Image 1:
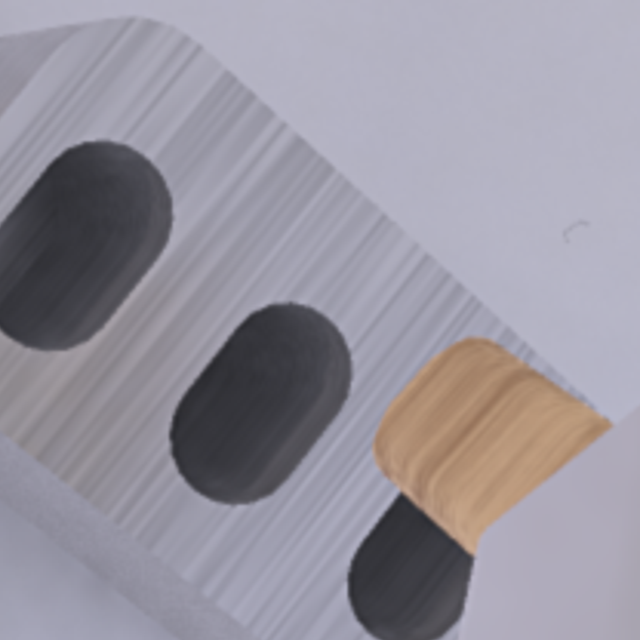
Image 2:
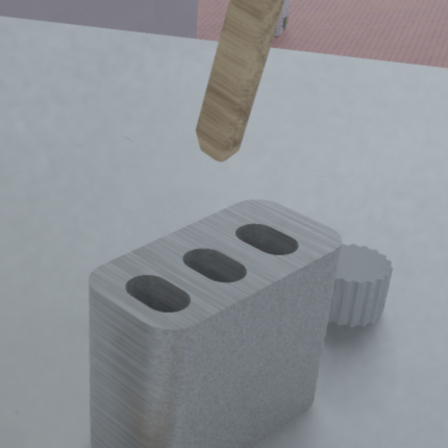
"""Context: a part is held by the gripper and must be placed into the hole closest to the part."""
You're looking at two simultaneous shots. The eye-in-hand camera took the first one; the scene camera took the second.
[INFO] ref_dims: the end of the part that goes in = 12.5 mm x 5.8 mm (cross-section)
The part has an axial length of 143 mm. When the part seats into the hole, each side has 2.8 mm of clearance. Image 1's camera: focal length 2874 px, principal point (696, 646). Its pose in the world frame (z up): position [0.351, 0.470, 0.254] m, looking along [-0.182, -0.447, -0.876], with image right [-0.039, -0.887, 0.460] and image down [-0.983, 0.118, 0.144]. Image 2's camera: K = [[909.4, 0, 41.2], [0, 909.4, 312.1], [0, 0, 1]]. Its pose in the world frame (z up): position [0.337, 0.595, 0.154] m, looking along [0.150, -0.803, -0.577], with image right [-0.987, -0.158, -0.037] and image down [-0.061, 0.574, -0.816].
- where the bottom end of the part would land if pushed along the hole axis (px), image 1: (288, 372)
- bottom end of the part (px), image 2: (213, 153)
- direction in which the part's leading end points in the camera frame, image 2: [-0.12, 0.75, 0.66]
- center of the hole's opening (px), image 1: (262, 404)
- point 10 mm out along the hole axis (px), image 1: (303, 412)
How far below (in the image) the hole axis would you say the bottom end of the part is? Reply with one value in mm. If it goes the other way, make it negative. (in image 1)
-2.9
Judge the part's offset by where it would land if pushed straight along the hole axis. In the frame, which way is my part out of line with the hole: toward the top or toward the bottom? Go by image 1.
top
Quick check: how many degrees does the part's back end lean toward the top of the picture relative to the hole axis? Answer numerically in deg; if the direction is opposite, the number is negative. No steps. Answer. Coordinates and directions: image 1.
-11
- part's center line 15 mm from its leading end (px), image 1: (493, 450)
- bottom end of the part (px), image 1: (425, 397)
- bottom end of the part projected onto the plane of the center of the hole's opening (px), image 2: (204, 259)
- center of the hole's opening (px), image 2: (214, 265)
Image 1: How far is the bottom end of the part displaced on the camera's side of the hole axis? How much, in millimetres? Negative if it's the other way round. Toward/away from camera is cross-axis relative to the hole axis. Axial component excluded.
-1.7
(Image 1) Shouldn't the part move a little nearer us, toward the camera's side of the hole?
Yes
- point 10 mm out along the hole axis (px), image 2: (217, 231)
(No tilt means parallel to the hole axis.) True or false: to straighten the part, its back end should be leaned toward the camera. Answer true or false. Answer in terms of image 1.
false
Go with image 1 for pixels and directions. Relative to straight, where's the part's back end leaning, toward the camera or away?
It's leaning toward the camera.
